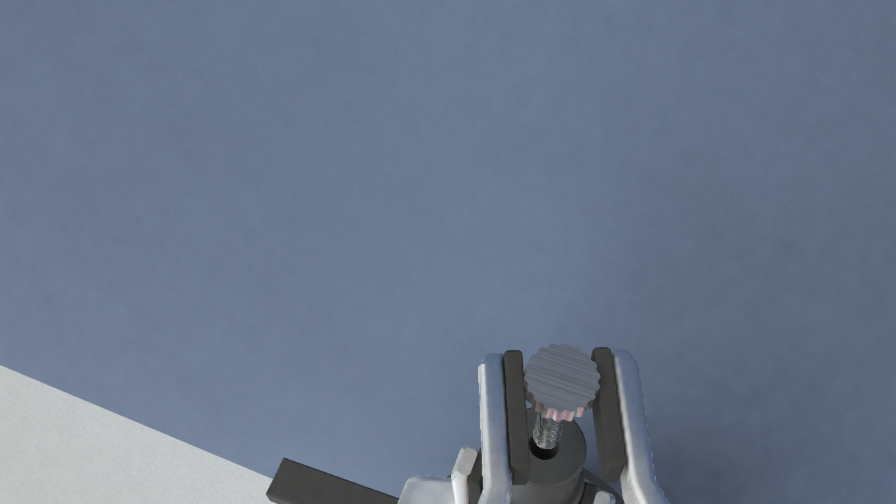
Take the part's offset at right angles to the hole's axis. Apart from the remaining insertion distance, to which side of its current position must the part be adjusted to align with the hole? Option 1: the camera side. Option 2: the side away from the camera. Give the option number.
2
